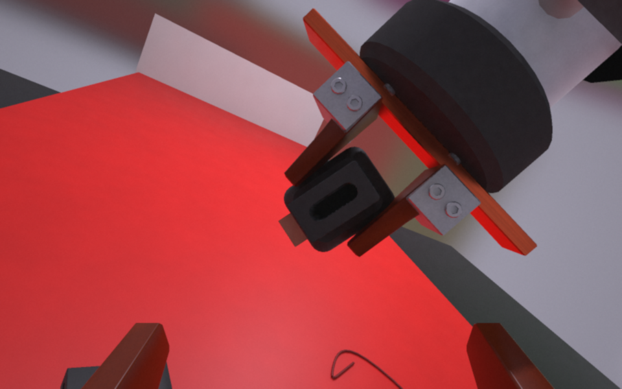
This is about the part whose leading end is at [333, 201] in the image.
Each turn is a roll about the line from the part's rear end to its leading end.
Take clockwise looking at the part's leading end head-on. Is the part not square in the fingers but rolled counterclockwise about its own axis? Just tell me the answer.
No

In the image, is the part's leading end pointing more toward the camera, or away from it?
Toward

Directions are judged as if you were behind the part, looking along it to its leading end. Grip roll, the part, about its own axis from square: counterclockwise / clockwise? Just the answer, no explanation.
Counterclockwise

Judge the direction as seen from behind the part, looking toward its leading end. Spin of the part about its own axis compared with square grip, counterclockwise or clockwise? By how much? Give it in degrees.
8.6° counterclockwise

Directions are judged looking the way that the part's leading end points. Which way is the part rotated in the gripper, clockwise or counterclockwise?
Counterclockwise
